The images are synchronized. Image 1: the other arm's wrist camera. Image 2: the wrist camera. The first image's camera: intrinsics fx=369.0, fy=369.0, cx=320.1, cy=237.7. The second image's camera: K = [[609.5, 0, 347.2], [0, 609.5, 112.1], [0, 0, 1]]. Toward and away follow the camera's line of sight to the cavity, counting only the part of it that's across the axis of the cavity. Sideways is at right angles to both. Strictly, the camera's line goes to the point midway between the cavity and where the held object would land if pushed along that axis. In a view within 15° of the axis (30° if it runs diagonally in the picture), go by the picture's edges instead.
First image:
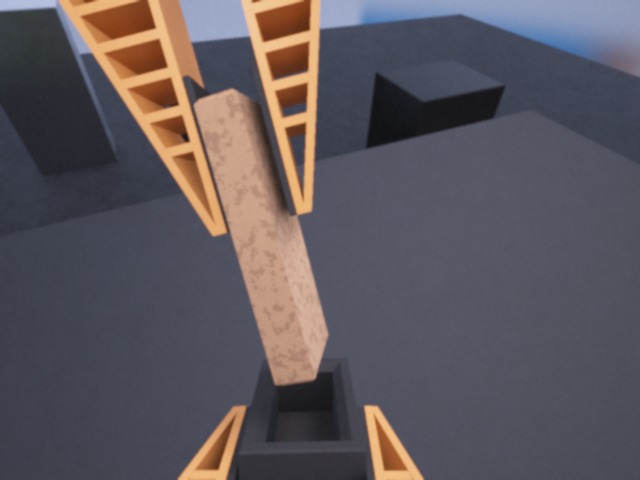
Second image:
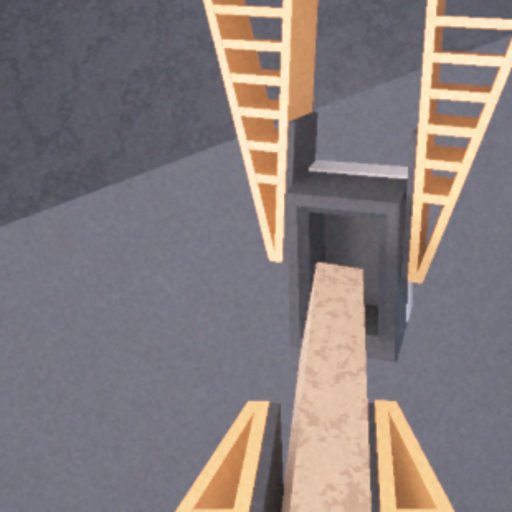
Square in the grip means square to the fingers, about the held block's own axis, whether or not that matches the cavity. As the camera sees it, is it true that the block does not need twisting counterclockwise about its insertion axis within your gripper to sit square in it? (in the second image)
No
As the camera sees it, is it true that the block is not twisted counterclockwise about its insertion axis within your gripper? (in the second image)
Yes
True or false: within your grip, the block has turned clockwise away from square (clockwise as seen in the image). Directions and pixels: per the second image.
True
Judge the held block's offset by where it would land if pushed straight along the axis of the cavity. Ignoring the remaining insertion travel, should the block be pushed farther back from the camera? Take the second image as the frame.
No.
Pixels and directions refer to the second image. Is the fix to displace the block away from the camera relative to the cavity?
No
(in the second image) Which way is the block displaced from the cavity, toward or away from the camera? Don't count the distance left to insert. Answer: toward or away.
away
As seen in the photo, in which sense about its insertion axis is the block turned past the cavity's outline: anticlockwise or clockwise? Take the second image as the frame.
clockwise
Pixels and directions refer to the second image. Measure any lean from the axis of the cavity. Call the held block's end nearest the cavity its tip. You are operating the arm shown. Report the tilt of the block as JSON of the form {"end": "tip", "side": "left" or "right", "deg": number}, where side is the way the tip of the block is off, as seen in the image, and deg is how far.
{"end": "tip", "side": "left", "deg": 13}
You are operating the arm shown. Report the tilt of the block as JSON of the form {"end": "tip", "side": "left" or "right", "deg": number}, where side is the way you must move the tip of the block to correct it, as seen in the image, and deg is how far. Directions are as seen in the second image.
{"end": "tip", "side": "right", "deg": 13}
